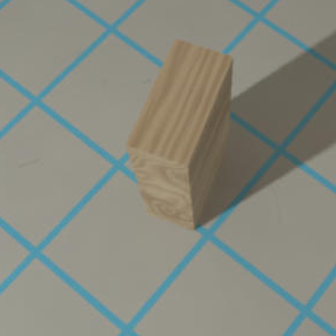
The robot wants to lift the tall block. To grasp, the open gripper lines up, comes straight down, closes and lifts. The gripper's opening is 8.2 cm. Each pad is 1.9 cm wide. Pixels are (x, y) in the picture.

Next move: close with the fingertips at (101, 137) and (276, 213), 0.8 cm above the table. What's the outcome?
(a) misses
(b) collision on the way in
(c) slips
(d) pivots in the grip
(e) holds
e
